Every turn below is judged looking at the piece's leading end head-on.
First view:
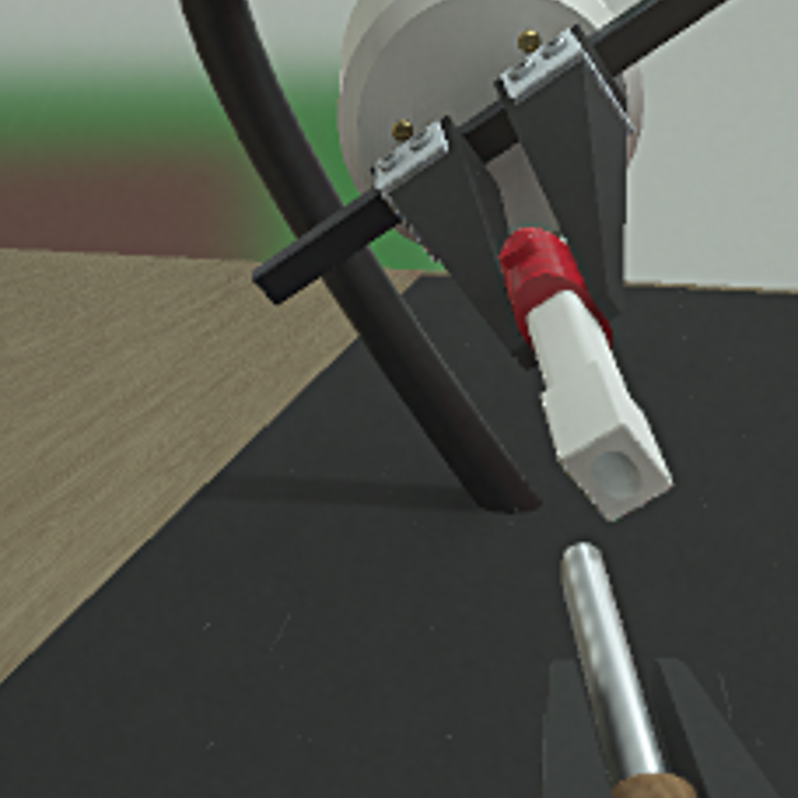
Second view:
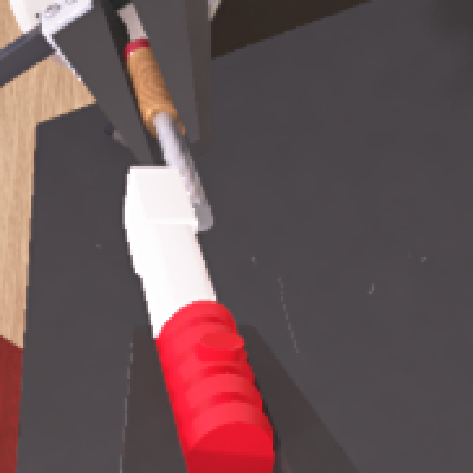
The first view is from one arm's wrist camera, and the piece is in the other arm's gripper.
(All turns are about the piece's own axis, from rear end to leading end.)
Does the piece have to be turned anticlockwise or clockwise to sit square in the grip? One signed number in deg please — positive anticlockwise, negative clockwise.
-1.2
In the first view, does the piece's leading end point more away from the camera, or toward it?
toward
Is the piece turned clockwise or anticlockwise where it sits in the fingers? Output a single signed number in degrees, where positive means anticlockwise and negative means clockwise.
1.2
